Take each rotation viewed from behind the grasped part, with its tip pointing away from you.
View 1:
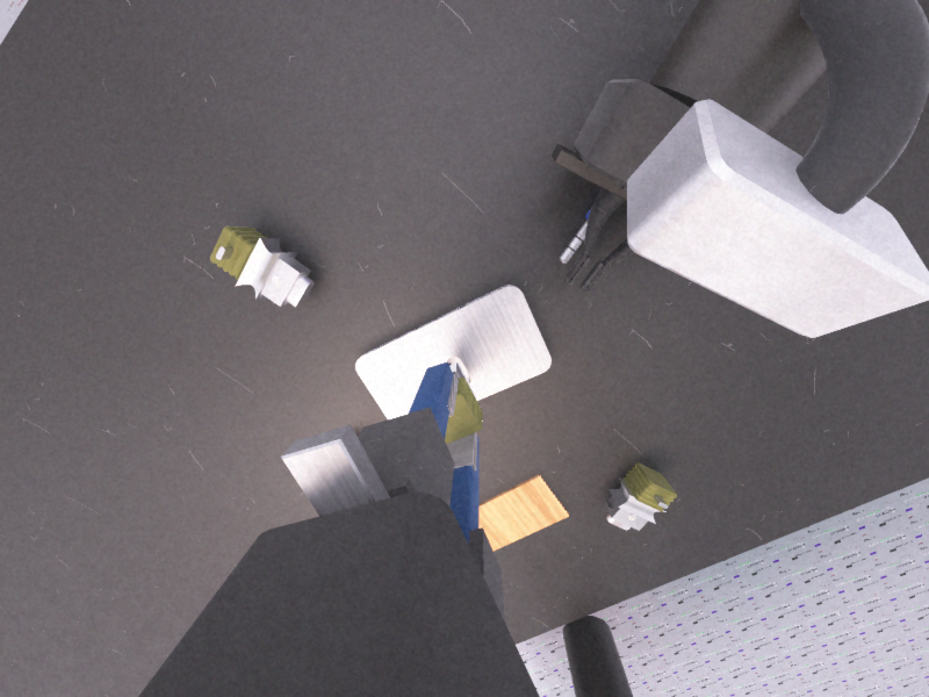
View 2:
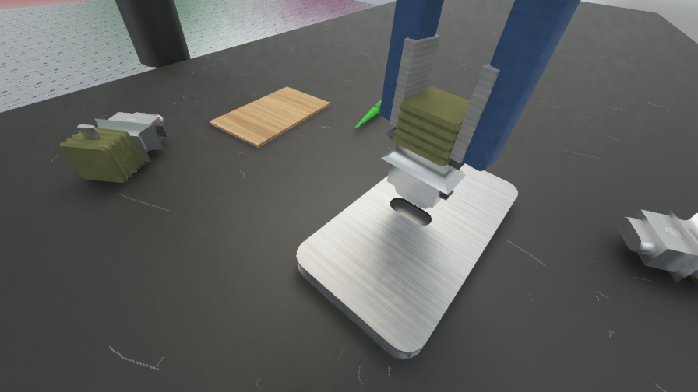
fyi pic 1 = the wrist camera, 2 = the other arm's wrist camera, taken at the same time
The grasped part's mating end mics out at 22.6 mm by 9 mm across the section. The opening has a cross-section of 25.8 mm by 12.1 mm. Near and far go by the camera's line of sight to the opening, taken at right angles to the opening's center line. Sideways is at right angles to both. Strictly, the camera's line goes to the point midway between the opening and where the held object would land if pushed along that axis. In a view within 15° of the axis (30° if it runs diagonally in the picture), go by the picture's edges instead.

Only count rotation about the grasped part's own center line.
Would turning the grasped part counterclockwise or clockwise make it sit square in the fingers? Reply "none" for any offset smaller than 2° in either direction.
Clockwise
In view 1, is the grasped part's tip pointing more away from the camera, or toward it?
Away
